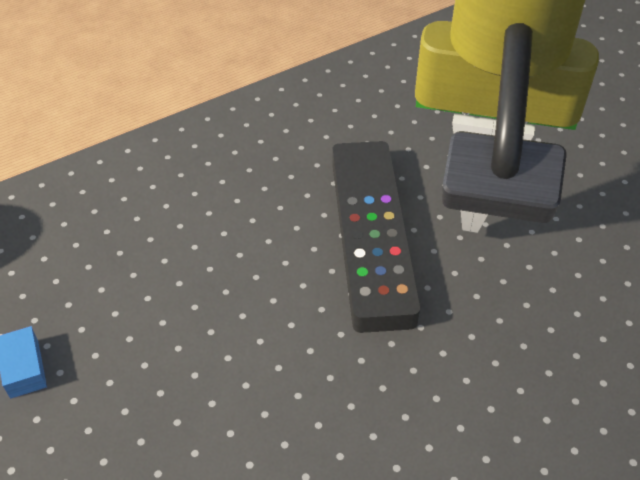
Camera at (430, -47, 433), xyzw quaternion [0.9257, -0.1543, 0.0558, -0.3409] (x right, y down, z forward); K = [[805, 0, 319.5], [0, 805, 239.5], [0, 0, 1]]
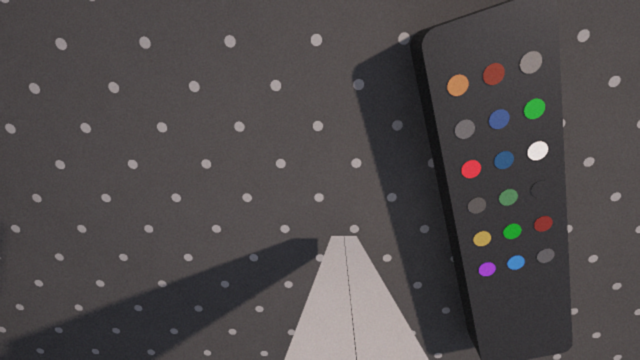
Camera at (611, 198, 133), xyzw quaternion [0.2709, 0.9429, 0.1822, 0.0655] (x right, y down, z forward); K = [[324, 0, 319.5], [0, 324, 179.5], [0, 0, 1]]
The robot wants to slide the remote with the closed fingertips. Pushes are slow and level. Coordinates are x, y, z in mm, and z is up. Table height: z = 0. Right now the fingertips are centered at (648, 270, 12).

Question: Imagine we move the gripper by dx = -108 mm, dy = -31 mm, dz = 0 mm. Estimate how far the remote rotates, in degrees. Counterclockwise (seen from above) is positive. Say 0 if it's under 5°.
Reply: -30

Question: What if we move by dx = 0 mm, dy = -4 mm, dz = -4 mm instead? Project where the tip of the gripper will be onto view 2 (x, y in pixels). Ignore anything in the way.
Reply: (339, 234)
